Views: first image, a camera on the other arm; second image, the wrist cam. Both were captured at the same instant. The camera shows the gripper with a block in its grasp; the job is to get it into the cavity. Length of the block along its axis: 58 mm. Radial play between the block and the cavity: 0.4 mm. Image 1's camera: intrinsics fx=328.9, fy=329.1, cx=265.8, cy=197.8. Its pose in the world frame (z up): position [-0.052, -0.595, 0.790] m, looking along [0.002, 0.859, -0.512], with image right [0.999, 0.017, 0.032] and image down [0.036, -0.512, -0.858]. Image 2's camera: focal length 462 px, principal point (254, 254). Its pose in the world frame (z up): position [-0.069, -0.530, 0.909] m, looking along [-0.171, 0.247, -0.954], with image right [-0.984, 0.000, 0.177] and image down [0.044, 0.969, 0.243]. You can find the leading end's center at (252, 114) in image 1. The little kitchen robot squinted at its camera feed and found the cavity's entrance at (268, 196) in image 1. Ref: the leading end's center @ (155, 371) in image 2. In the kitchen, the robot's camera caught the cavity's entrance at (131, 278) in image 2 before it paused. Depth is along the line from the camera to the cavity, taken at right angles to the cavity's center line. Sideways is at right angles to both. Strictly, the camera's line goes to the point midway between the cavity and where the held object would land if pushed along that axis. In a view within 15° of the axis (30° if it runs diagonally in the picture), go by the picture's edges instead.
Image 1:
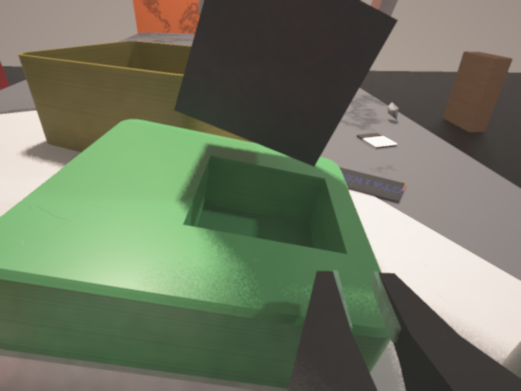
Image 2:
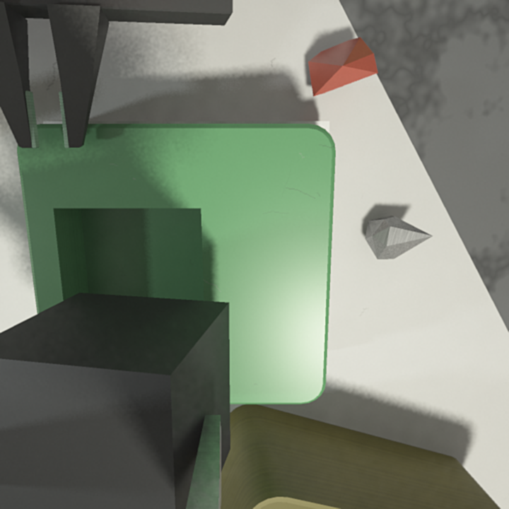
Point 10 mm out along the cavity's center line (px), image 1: (273, 176)
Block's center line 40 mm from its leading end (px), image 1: (288, 26)
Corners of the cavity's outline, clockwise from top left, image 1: (210, 155), (324, 178), (347, 254), (182, 224)
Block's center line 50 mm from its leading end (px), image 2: (84, 450)
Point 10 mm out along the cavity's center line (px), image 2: (125, 286)
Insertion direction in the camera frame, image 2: [0.00, -0.25, 0.97]
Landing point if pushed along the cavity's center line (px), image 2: (167, 342)
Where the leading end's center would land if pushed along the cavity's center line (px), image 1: (242, 162)

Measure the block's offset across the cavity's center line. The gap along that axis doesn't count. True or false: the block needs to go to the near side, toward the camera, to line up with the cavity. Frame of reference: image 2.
True

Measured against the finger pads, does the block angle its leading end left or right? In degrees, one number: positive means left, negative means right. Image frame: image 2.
-11

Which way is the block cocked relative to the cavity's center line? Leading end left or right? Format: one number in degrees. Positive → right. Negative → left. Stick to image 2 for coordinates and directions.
11

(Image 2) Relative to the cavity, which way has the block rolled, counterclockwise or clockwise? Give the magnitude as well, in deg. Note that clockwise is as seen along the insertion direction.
0°

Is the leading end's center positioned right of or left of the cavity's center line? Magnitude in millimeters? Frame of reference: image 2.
Right, 26.8 mm

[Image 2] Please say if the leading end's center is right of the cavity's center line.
Yes

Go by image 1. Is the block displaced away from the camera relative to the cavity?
Yes
